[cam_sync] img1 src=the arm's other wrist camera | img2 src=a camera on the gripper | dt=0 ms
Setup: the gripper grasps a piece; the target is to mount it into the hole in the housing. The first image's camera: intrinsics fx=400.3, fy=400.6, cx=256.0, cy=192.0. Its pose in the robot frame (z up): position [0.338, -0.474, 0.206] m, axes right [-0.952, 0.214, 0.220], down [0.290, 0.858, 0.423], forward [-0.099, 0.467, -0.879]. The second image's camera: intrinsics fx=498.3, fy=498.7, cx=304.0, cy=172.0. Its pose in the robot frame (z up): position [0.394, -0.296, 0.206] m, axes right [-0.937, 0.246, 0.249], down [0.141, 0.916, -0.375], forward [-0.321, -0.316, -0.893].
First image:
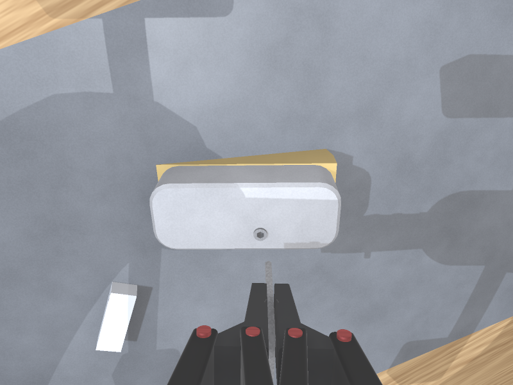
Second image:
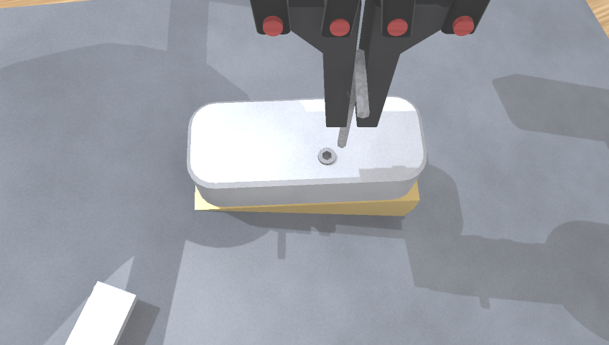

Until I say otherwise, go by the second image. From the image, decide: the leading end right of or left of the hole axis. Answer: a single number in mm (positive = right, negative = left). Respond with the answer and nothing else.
+5

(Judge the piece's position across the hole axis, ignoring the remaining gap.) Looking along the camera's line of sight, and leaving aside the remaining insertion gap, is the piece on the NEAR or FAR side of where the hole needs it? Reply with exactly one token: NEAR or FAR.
NEAR

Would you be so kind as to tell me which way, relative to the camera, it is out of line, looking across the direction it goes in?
Toward the camera

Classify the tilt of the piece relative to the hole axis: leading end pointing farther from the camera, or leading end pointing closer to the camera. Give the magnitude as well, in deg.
Closer, 2 deg

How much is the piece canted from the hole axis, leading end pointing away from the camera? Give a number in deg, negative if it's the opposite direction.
-2

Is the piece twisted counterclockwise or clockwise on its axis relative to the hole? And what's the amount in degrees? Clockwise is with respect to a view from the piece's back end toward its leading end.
Unclear from this view: probably between 26 deg clockwise and 5 deg counterclockwise. A closer look or another angle would help.

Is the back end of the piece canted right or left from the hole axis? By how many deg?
0 deg
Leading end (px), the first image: [268, 263]
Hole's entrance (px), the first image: [260, 235]
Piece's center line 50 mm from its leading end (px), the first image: [271, 343]
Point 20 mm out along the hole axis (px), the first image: [260, 258]
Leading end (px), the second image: [341, 144]
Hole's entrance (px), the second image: [326, 155]
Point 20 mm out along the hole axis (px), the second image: [330, 132]
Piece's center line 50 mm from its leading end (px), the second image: [359, 55]
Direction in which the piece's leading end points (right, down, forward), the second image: [-0.03, 0.41, 0.91]
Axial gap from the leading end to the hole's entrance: 18 mm
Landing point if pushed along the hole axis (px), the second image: [337, 164]
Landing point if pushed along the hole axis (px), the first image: [267, 241]
